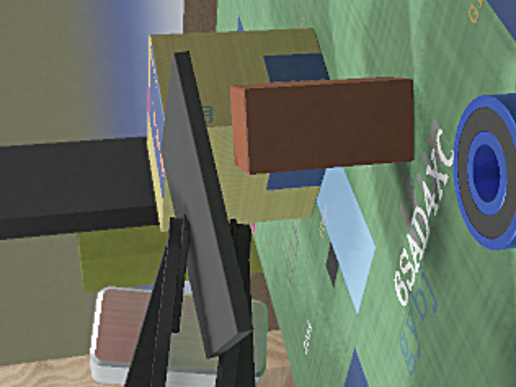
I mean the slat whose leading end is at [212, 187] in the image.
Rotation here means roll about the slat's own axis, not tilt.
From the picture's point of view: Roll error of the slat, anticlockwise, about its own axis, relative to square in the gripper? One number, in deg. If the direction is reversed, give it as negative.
16.9
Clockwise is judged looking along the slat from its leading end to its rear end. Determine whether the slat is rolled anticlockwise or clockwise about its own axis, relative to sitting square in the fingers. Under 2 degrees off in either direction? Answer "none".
anticlockwise
